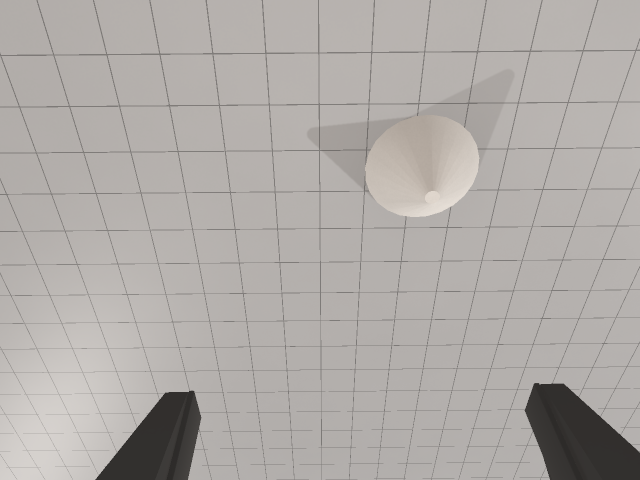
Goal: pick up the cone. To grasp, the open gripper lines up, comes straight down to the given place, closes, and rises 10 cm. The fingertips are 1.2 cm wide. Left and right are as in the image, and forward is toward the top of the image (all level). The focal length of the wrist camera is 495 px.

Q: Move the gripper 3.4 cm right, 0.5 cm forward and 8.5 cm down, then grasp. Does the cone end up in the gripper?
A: No

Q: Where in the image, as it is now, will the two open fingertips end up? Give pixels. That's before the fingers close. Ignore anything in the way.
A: [315, 225] and [540, 220]

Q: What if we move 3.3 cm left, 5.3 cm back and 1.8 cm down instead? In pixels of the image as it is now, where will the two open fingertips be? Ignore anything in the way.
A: [139, 451] and [390, 446]

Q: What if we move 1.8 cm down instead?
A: [209, 355] and [508, 348]

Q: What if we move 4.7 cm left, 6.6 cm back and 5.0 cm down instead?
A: [136, 402] and [348, 397]
